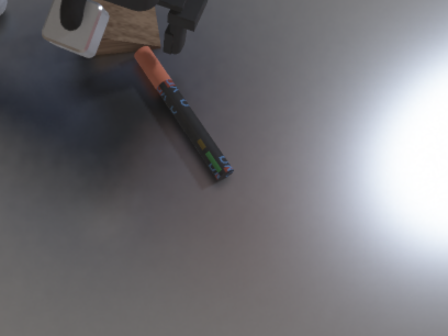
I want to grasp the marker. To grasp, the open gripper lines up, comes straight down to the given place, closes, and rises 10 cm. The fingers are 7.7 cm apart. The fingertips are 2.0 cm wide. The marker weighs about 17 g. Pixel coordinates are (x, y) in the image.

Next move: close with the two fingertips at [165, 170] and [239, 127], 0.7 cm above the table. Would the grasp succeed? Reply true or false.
true
